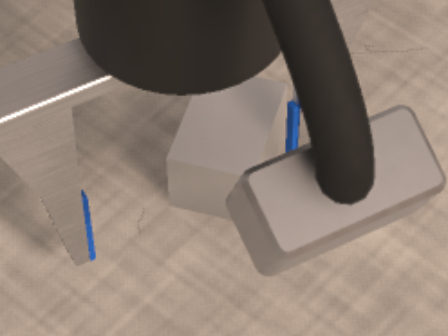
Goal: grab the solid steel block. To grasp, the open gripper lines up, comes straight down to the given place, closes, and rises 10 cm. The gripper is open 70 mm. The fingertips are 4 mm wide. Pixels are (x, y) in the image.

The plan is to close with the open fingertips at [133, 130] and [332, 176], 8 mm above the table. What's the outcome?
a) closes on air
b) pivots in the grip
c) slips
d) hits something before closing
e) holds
e
